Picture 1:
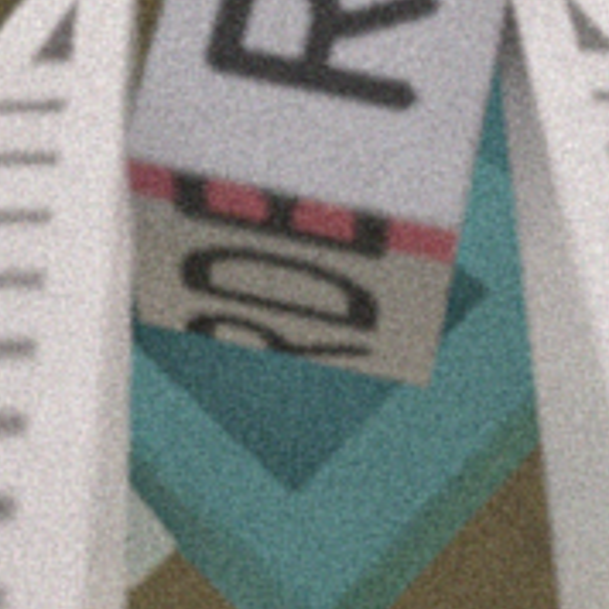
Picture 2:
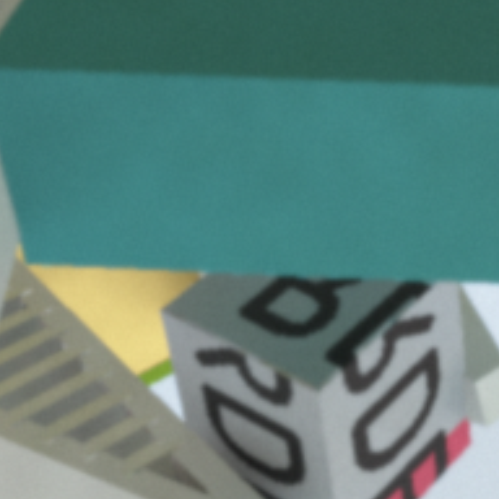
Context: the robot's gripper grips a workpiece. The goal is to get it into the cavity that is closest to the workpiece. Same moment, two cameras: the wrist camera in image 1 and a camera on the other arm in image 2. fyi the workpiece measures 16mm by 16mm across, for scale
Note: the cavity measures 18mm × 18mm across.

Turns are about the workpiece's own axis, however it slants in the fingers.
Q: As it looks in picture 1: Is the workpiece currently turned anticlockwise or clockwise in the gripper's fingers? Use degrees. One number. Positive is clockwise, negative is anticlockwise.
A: +15
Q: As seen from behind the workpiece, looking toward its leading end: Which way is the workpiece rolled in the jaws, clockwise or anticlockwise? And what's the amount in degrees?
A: 15° clockwise
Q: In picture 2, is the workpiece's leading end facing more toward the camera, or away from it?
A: toward
